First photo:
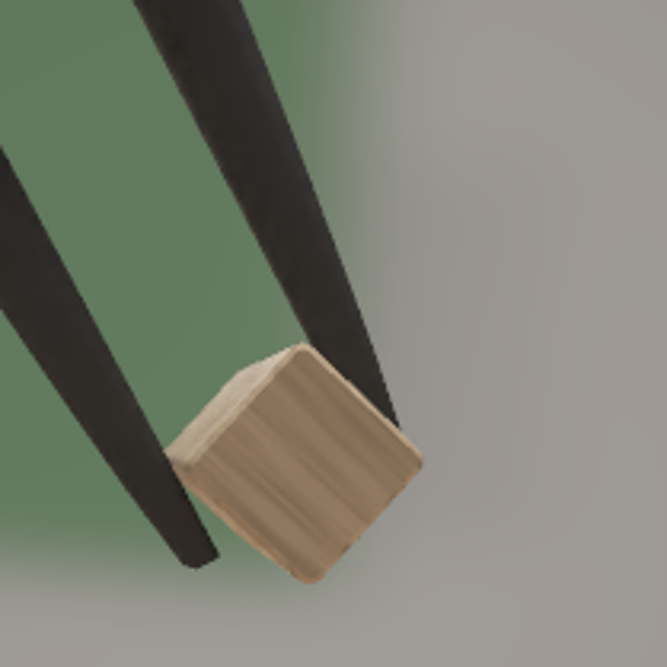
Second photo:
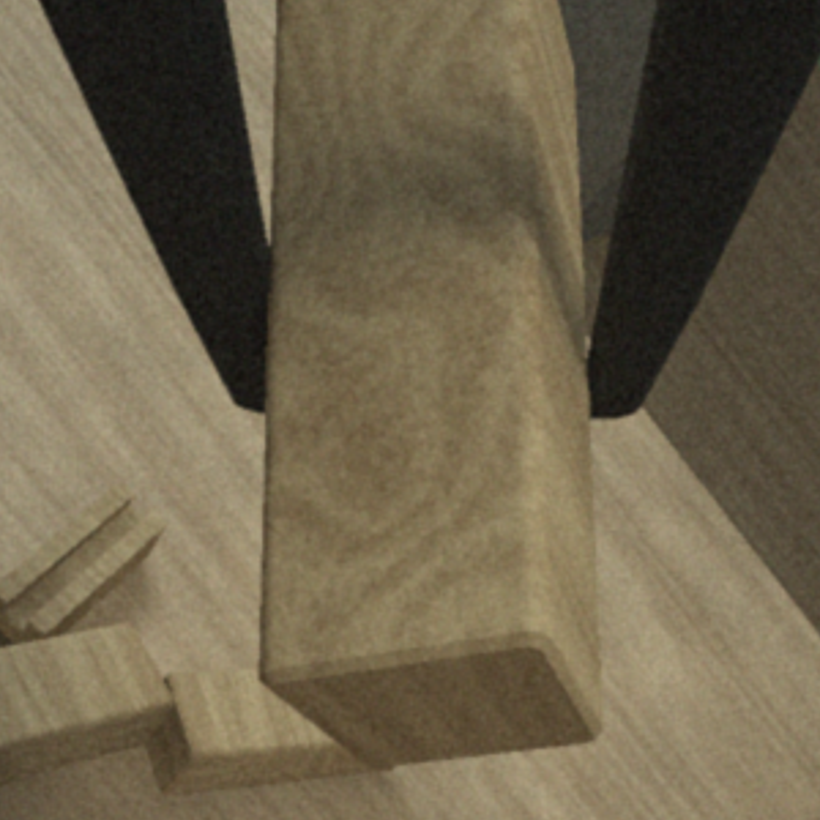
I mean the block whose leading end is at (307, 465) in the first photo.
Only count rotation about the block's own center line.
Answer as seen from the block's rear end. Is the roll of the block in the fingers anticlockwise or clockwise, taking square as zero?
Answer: Clockwise

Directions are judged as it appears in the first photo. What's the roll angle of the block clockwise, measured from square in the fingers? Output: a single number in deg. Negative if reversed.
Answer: -19

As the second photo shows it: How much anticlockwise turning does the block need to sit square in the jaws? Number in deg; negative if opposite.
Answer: -19
